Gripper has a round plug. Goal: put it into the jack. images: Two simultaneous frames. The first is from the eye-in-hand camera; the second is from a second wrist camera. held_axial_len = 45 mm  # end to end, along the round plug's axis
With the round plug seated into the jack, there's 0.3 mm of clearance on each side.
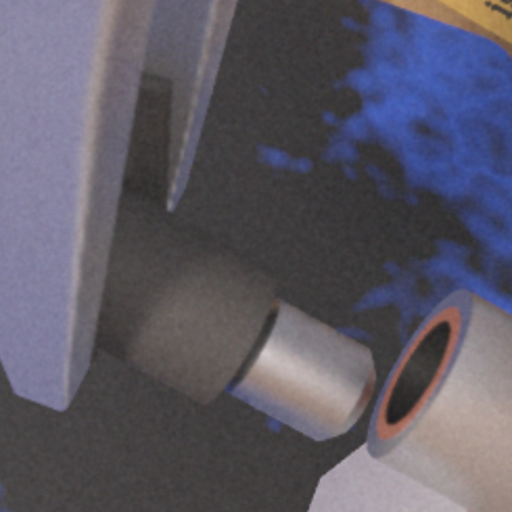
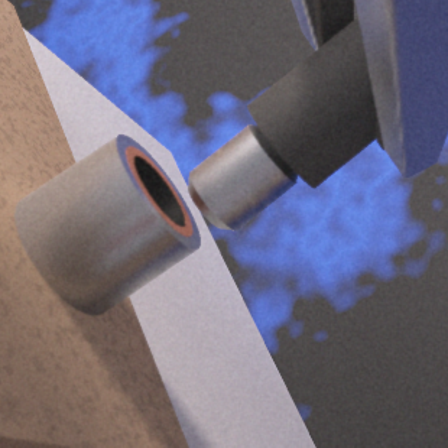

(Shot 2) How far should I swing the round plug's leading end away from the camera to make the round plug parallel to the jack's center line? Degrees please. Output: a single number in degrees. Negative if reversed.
-2
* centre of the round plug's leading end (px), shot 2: (205, 207)
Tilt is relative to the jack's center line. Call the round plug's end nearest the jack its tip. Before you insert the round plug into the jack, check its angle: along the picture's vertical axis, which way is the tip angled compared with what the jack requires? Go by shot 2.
Down
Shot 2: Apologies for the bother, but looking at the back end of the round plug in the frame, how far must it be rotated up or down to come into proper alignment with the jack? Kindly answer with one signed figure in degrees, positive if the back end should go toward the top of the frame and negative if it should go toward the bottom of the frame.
-5°
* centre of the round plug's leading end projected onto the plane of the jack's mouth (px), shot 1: (372, 410)
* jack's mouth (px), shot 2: (160, 191)
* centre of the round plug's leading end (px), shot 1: (354, 401)
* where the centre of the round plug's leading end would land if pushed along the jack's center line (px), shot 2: (193, 215)
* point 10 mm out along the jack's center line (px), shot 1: (326, 322)
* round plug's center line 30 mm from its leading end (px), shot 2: (368, 77)
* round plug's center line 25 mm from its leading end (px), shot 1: (144, 285)
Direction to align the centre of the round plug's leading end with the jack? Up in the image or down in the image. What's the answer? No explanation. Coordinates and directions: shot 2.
up
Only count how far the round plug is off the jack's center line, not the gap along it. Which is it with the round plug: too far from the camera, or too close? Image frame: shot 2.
Too far from the camera, 8 mm.
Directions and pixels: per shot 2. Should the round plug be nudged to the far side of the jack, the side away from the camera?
No
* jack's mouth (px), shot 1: (417, 373)
